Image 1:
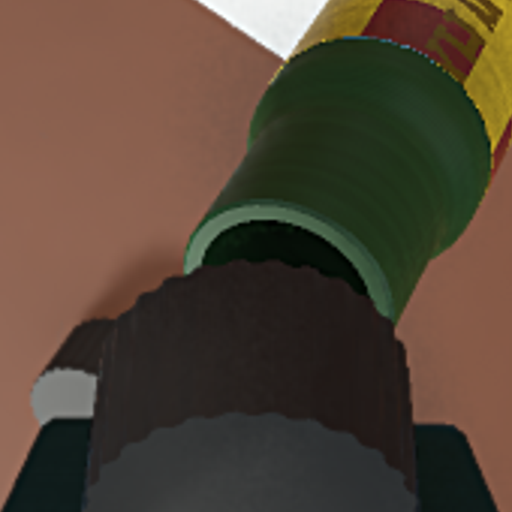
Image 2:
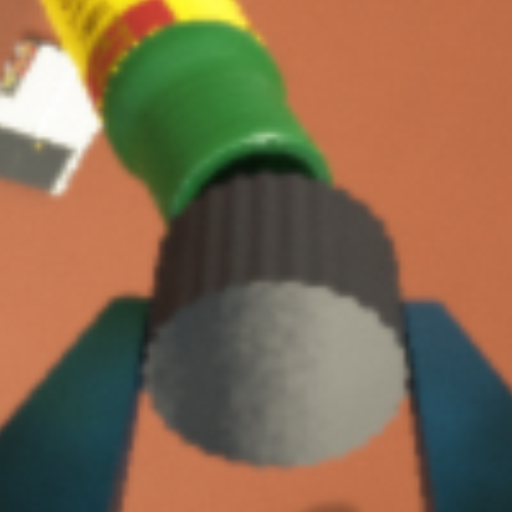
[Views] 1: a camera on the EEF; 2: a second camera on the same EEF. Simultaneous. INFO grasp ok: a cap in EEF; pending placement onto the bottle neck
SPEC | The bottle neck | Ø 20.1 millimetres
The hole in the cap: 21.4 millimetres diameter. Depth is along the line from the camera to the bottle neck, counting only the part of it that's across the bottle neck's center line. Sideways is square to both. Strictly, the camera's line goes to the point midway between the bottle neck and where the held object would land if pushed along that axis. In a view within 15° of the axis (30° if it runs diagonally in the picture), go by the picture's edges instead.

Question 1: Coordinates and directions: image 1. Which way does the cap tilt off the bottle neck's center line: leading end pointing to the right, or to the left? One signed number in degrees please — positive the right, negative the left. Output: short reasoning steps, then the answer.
Leading end at (253, 380)
10 mm back along its center line: (251, 467)
If it were straight, that would be at (207, 459)
The difference has a component of 41.7 px to the right
At about 12.43 px/mm, that's 41.7 / 12.43 = 3.4 mm
Its rear end leans asin(3.4 / 10) = 20° that way, so its leading end points to the left
Final answer: -20
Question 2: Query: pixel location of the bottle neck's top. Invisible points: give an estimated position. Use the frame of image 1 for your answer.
(284, 297)
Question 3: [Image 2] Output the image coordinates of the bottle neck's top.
(254, 209)
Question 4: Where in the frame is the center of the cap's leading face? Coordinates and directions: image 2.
(276, 271)
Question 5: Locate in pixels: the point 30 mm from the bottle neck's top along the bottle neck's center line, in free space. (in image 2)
(356, 388)
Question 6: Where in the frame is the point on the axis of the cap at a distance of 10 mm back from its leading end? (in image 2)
(276, 334)
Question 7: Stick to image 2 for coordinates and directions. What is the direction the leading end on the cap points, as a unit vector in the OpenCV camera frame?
[0.08, -0.64, 0.77]
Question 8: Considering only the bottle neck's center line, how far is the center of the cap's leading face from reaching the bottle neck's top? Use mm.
11.1 mm
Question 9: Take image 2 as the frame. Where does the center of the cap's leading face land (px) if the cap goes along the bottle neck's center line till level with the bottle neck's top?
(243, 211)
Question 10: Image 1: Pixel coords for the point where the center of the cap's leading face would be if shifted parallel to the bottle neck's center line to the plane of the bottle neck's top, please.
(298, 302)
